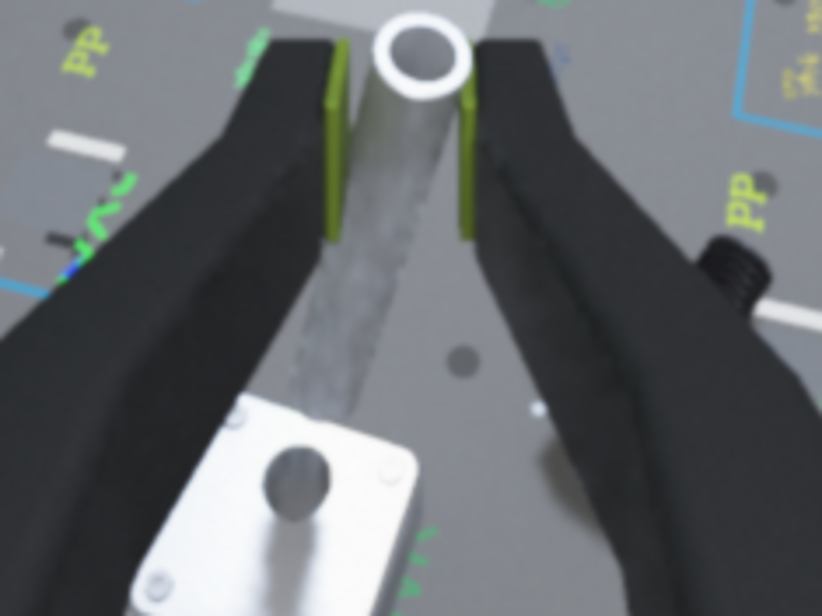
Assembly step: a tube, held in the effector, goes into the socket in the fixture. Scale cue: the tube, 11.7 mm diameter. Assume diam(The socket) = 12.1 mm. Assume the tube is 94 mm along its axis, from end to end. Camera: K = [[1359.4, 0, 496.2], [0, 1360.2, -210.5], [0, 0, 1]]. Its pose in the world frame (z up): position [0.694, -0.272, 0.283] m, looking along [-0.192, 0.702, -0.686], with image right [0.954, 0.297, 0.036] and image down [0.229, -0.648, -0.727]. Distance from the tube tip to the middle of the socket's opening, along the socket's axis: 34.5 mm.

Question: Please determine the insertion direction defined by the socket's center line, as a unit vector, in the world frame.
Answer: [0.00, 0.00, -1.00]
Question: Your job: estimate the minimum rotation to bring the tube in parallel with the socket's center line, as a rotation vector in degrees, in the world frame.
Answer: [3, -9, 0]
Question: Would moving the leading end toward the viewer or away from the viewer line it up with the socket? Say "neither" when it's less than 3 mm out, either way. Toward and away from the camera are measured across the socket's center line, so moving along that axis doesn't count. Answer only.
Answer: neither
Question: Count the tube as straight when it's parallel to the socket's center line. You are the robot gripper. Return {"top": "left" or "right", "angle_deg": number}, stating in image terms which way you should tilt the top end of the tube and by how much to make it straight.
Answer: {"top": "left", "angle_deg": 9.6}
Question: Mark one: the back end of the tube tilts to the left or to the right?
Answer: right
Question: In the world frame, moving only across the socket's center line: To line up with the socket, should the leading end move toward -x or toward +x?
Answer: -x
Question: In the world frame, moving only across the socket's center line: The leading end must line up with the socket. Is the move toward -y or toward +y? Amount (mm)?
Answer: 3.8 mm -y
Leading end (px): (324,389)
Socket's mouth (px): (297,480)
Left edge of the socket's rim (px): (263,488)
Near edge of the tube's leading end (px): (330,425)
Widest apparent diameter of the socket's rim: 73 px
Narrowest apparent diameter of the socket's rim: 65 px
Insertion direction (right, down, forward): [-0.04, 0.73, 0.69]
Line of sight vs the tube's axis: 23.4 deg
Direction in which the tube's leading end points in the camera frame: [-0.21, 0.71, 0.67]
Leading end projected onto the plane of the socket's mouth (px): (334,470)
